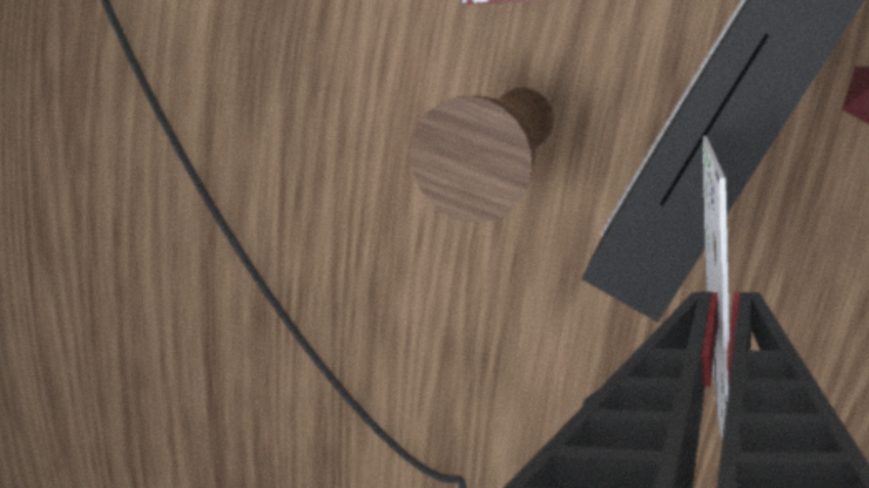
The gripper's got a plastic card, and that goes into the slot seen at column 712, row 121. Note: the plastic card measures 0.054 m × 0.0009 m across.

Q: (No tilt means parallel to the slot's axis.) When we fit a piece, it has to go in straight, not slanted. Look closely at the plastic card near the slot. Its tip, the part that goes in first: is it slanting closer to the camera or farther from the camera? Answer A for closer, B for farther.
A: B
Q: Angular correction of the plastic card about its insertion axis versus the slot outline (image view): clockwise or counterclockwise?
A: clockwise
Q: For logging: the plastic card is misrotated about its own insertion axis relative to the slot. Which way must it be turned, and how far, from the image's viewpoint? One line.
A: clockwise 32 degrees
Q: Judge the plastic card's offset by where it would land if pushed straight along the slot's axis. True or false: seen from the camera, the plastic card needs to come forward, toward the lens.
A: True
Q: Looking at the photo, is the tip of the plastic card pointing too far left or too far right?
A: It's pointing too far left.
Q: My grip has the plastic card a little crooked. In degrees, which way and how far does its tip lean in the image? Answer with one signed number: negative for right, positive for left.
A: 3°
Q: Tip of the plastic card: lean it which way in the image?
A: Right
